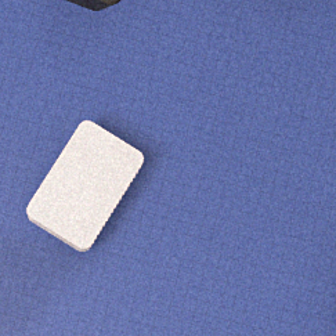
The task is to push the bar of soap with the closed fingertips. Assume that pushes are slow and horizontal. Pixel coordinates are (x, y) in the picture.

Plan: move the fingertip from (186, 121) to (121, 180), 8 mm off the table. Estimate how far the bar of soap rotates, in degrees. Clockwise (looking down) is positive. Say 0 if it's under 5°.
11
